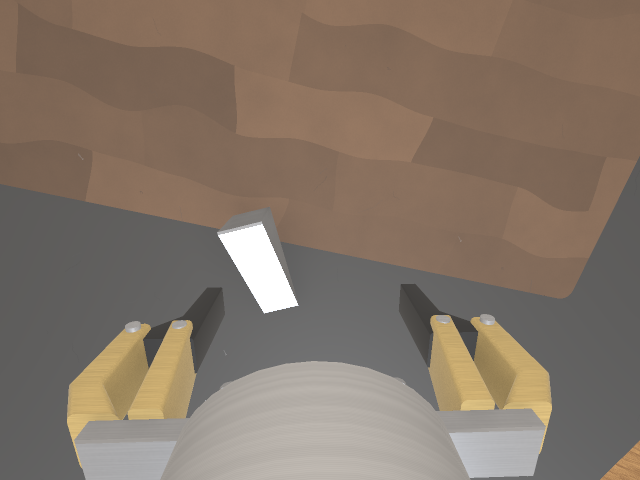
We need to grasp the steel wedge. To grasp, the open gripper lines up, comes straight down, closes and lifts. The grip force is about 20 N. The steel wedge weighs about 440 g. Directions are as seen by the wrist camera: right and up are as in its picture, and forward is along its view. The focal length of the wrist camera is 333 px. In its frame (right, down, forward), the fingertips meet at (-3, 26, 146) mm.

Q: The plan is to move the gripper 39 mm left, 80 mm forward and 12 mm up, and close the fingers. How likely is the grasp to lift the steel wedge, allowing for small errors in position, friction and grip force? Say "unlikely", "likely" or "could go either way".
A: could go either way

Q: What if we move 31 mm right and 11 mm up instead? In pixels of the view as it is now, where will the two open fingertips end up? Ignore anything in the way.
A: (294, 275) and (468, 272)

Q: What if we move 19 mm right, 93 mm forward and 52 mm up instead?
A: (287, 205) and (394, 203)
